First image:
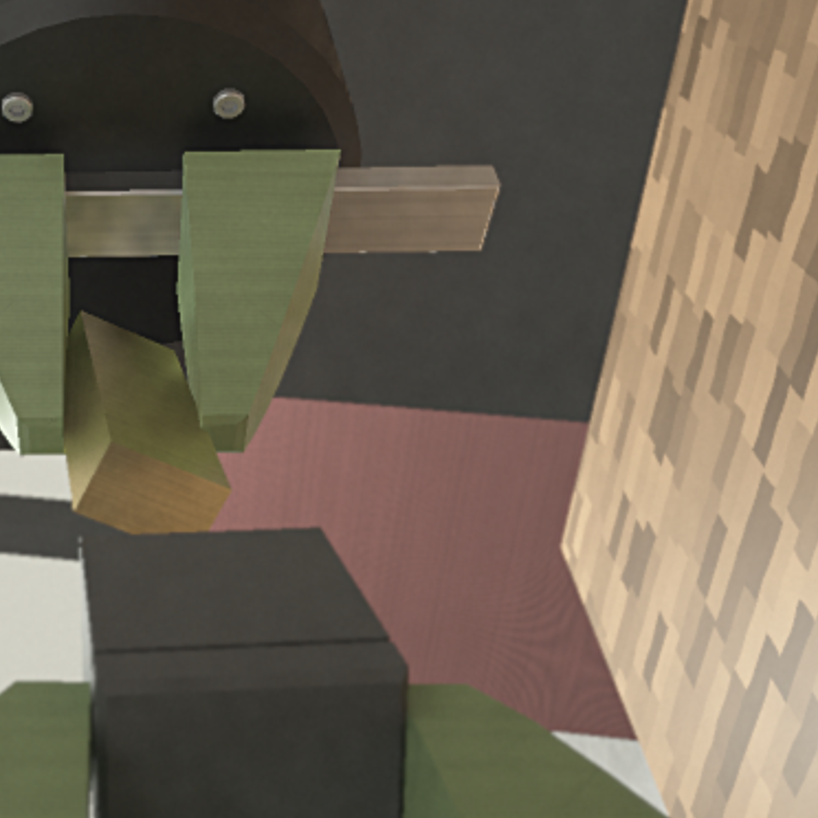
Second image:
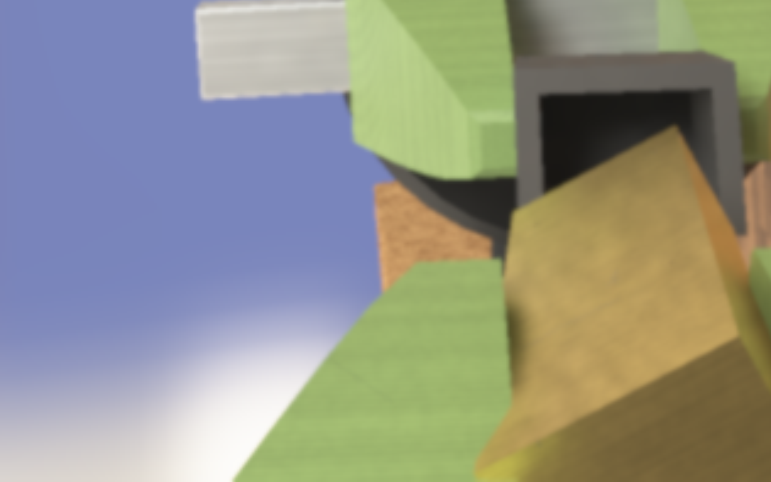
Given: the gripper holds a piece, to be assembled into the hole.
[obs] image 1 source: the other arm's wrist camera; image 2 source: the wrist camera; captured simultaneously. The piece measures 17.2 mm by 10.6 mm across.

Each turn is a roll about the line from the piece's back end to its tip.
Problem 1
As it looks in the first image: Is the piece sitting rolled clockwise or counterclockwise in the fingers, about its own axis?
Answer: Clockwise
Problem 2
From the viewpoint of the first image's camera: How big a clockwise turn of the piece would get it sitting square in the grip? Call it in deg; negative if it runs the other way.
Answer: -27
